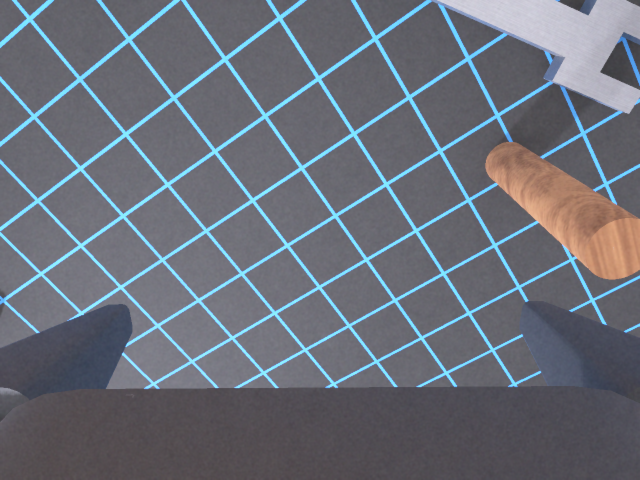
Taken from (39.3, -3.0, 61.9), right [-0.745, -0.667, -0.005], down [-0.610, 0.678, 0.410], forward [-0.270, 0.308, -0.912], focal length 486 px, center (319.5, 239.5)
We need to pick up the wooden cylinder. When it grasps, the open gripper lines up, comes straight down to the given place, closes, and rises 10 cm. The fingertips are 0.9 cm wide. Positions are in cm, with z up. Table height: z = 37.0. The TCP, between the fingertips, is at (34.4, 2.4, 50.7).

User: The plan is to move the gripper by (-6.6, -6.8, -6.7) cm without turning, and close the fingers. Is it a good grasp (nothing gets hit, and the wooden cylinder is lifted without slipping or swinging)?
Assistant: Yes

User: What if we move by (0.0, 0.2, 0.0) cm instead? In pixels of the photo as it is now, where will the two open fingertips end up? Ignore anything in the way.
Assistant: (127, 322) and (515, 319)

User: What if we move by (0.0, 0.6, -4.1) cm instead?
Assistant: (164, 263) and (464, 260)

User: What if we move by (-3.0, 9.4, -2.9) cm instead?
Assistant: (92, 466) and (355, 464)

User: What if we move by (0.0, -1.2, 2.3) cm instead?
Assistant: (123, 341) and (605, 338)

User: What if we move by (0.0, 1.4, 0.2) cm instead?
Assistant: (100, 354) and (481, 351)

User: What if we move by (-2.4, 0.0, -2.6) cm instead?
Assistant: (219, 315) and (537, 312)
